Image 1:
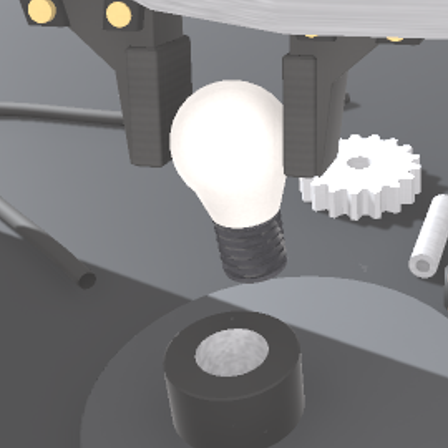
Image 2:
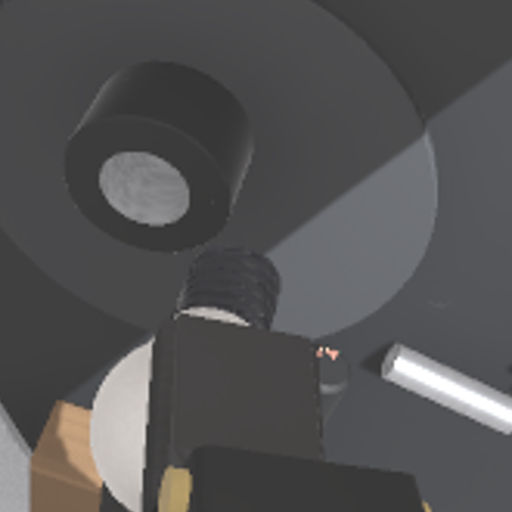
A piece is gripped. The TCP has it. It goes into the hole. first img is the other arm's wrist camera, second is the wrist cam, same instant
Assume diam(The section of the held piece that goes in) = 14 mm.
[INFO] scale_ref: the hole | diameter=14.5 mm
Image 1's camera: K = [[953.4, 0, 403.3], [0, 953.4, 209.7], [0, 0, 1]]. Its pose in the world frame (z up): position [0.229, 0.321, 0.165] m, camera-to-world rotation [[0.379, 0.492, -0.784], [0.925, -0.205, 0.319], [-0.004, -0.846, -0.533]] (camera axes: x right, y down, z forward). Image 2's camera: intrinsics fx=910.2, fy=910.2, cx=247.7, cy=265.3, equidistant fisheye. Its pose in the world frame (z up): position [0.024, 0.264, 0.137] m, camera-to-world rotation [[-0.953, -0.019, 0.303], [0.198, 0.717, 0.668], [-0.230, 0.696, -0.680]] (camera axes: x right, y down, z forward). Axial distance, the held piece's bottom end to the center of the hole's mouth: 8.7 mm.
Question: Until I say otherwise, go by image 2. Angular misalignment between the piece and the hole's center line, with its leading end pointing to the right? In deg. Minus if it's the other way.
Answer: 0
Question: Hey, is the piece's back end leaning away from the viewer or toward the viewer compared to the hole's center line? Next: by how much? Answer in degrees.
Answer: toward, 4°
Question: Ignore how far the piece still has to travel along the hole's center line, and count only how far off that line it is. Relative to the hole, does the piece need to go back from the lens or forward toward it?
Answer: Forward toward the lens, 1 mm.
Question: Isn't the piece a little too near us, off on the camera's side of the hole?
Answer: No
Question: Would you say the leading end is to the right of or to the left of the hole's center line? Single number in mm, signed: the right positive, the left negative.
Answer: 18
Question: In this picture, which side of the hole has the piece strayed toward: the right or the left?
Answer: It has strayed toward the right.
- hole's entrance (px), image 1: [232, 351]
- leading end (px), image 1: [255, 265]
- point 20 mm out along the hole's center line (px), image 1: [221, 270]
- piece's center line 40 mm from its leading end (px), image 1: [224, 92]
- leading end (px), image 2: [236, 276]
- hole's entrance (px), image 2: [144, 189]
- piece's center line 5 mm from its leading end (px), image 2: [229, 299]
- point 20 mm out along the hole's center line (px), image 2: [99, 282]
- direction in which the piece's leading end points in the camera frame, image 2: [0.21, -0.66, 0.73]
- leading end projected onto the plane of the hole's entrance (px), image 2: [250, 236]
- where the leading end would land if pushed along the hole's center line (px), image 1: [259, 298]
